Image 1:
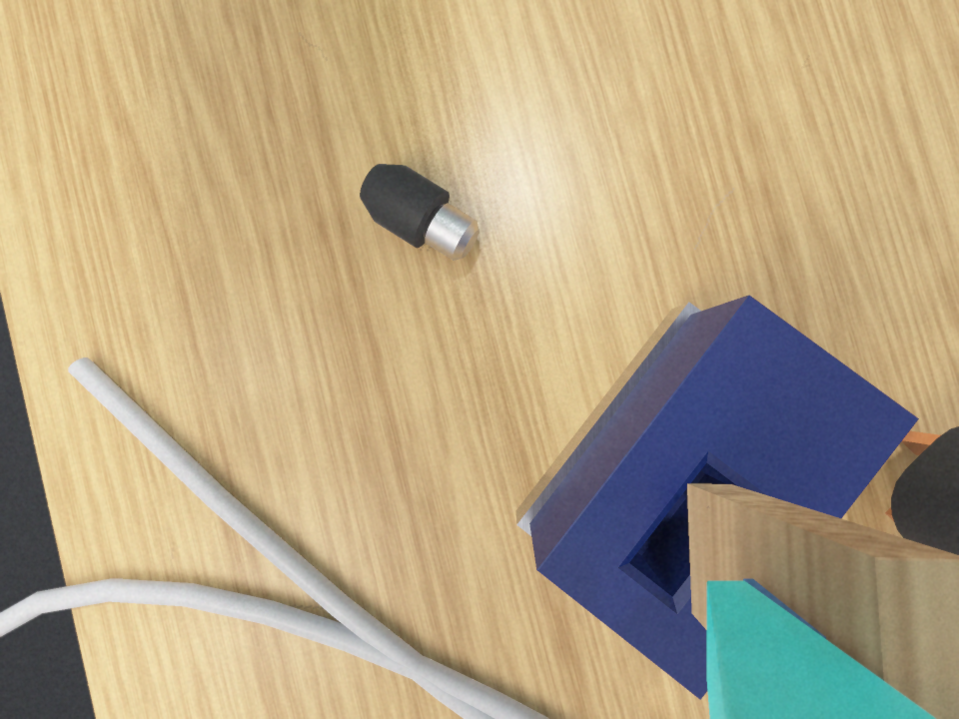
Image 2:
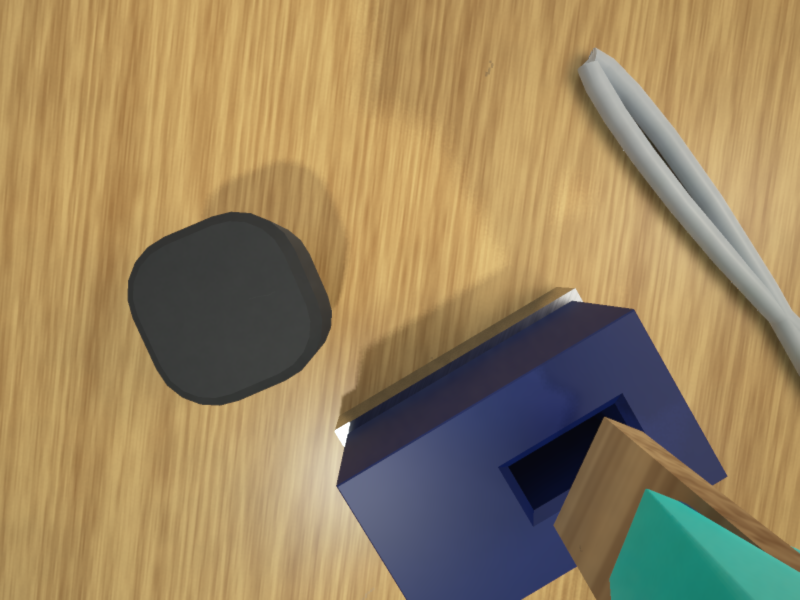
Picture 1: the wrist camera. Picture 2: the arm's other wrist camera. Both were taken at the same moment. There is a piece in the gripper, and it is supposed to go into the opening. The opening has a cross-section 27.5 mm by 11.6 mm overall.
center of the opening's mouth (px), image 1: x=693, y=532
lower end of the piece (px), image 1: x=711, y=547
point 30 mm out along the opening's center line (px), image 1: x=761, y=589
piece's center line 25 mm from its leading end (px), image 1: x=772, y=589
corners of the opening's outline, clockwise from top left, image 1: x=710, y=464, x=755, y=498, x=675, y=601, x=631, y=566
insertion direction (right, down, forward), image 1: [0.05, 0.03, 1.00]
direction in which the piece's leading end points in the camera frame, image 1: [0.08, 0.11, 0.99]
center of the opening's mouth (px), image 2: x=577, y=460
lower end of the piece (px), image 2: x=597, y=478
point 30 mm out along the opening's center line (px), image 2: x=649, y=528
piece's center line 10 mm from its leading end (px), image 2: x=620, y=505
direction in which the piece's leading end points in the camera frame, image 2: [-0.03, -0.13, 0.99]
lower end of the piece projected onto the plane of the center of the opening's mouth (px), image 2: x=577, y=460
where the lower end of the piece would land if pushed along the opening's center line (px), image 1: x=693, y=532
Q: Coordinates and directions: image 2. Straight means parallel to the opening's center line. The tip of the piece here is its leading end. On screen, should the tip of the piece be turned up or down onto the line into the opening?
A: down
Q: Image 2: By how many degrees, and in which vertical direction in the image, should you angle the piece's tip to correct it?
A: 5° down
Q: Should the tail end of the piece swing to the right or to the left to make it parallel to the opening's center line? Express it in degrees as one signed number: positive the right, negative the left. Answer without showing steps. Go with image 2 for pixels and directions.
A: 0
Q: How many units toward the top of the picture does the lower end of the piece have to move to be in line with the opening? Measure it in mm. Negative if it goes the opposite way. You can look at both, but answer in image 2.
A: 0.0
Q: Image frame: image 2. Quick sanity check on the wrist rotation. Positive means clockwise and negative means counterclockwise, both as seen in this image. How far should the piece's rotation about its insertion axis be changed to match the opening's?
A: 38°
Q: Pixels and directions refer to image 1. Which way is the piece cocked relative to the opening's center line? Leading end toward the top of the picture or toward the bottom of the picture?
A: down
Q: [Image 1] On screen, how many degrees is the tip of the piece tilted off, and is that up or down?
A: 5°, down
